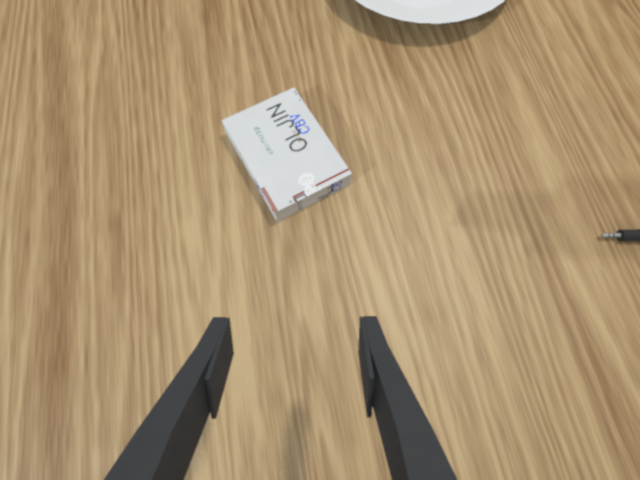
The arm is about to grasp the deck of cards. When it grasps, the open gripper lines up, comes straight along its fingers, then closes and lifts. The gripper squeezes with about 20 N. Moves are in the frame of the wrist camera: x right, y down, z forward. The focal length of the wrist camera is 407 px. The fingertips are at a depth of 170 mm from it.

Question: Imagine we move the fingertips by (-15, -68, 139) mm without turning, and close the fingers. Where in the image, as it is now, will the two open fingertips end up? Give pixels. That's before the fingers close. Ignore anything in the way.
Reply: (251, 202) and (321, 202)

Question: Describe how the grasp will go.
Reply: It slips out of the fingers as they lift.

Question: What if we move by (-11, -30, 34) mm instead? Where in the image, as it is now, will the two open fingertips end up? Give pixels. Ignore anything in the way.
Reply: (224, 259) and (329, 259)

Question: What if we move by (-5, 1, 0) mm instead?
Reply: (219, 338) and (346, 337)
